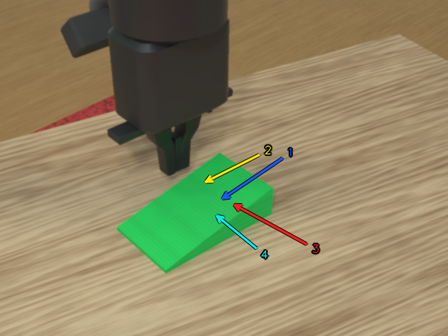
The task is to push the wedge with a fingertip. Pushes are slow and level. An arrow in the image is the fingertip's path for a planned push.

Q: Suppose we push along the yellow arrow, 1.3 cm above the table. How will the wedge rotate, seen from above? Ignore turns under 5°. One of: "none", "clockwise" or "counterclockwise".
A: counterclockwise
